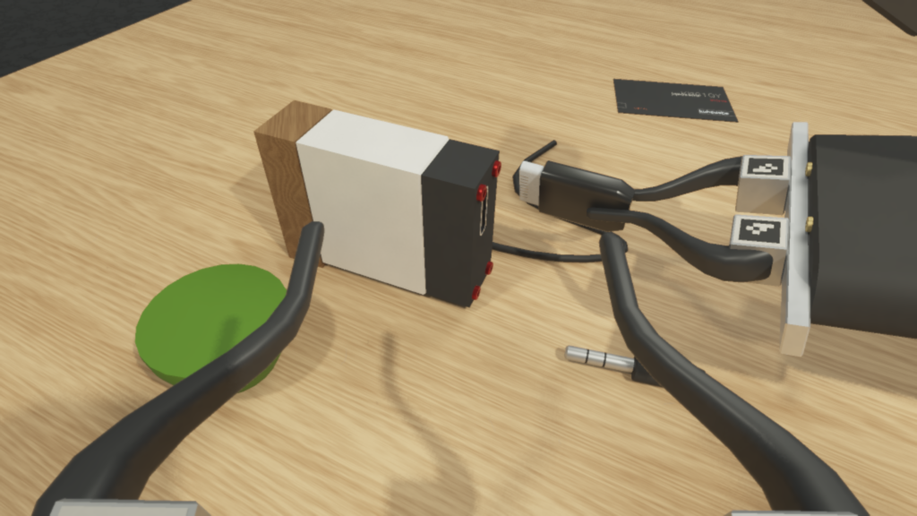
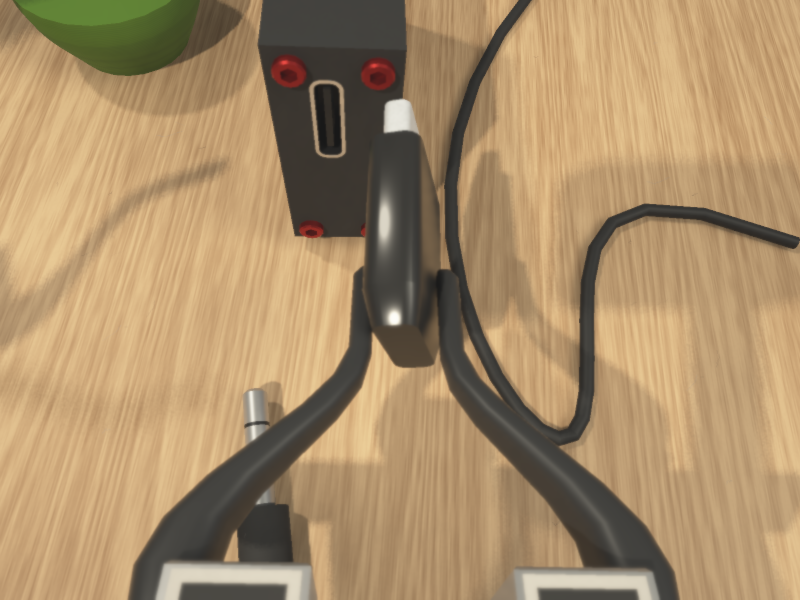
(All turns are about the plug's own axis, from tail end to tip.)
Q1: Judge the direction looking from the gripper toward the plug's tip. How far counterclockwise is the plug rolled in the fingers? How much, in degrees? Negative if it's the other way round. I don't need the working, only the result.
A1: +15.4

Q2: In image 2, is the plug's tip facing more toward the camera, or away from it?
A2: Away
